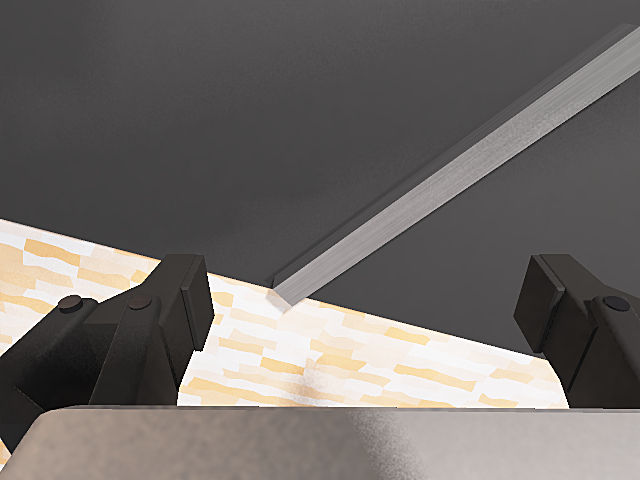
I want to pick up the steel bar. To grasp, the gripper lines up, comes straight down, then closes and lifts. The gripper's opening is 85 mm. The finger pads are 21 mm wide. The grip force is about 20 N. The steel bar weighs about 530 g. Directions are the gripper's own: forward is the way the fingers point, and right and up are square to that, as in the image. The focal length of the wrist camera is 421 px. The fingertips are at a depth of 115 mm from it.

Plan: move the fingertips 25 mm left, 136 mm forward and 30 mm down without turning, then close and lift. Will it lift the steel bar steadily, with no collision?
No.

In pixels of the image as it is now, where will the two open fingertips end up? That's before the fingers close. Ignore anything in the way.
(230, 185) and (375, 185)

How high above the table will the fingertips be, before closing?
6 mm
